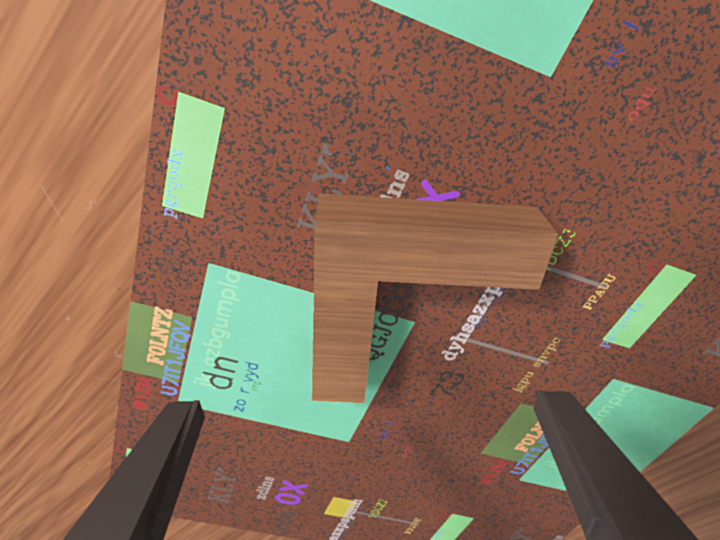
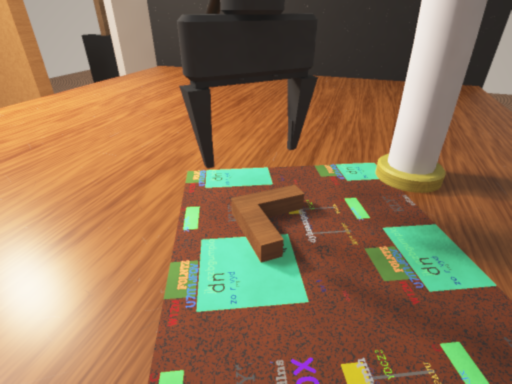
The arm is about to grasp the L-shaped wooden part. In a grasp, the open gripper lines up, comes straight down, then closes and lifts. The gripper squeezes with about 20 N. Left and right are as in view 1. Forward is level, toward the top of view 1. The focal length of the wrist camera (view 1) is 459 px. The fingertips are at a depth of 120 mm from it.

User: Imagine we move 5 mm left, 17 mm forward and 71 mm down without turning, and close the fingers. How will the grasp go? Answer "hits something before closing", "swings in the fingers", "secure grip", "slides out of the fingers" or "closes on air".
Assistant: hits something before closing

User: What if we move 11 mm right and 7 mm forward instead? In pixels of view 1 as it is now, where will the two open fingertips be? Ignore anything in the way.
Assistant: (243, 389) and (586, 380)

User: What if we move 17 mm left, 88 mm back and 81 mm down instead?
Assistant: (245, 399) and (414, 395)

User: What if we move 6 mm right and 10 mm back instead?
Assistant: (232, 431) and (551, 423)

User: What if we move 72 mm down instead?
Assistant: (254, 262) and (474, 256)

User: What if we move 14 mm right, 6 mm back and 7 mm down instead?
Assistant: (263, 404) and (573, 396)

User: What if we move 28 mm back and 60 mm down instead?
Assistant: (257, 335) and (472, 329)
